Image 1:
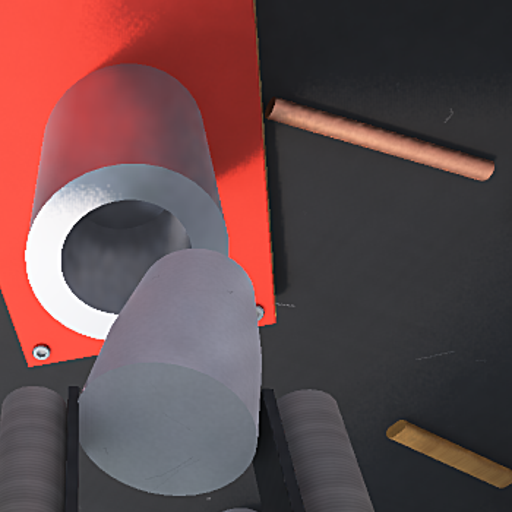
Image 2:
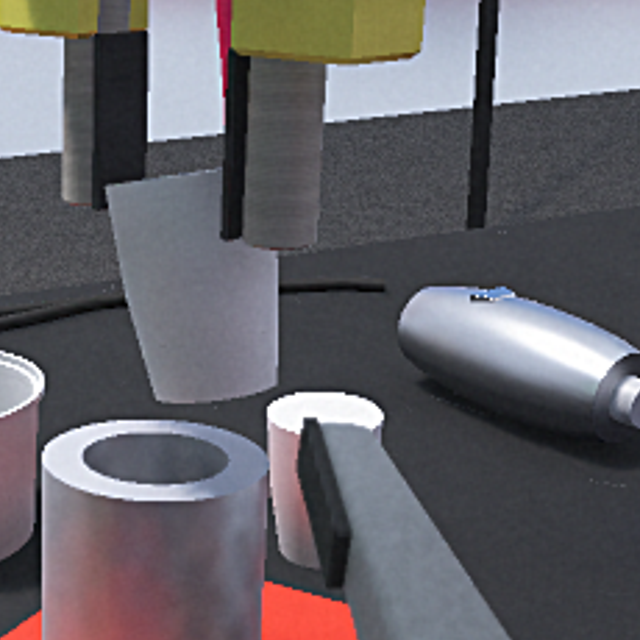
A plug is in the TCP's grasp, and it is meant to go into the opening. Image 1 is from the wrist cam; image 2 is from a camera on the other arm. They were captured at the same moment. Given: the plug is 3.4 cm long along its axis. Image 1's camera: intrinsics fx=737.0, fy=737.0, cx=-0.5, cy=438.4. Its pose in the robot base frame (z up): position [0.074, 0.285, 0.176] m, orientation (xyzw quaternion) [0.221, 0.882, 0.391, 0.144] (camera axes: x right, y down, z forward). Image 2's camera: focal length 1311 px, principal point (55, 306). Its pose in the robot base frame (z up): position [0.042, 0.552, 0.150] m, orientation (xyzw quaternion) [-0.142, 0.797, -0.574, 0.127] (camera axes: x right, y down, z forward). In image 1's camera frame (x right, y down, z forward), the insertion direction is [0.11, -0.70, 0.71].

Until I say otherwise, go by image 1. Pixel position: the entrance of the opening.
(125, 260)
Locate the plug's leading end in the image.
(195, 298)
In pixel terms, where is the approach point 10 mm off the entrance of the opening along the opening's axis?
(126, 290)
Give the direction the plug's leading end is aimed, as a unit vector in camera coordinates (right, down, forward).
[0.31, -0.68, 0.66]
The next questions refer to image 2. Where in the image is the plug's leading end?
(216, 389)
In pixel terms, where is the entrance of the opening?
(154, 457)
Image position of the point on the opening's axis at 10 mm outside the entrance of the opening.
(156, 399)
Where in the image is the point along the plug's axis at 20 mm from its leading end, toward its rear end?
(198, 263)
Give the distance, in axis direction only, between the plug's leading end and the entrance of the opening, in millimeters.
14.2
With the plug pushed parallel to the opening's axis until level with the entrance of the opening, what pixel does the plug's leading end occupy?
(213, 474)
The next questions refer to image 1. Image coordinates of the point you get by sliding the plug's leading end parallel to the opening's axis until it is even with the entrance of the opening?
(189, 254)
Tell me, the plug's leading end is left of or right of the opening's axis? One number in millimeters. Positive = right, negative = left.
11.6
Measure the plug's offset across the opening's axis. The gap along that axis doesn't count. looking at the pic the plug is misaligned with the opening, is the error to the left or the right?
to the right
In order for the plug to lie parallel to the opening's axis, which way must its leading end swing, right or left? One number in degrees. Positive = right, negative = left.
-12.2
